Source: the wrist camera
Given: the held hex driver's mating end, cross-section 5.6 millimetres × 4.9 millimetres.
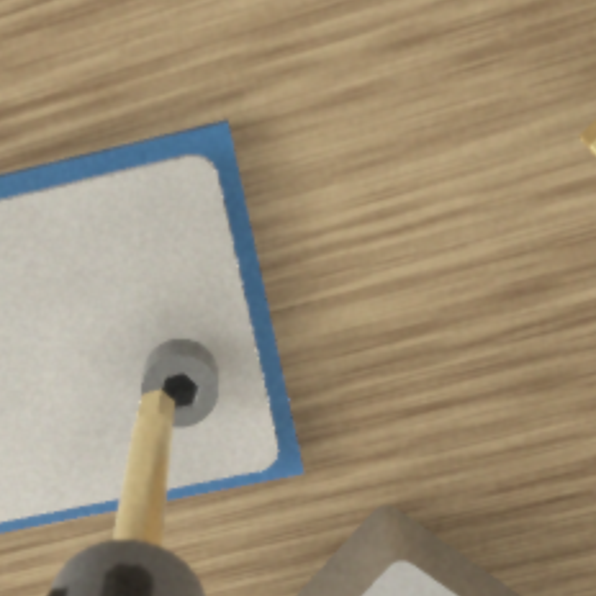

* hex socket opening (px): [179, 391]
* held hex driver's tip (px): [156, 406]
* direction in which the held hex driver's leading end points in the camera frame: [0.08, -0.36, 0.93]
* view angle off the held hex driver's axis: 21 deg
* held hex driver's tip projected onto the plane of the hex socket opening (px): [158, 385]
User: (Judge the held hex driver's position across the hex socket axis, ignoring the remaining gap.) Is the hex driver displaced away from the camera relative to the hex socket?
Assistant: No
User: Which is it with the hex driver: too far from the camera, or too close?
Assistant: Too close to the camera, 0.8 mm.
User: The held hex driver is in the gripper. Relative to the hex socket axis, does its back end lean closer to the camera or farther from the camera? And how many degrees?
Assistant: 1 deg closer
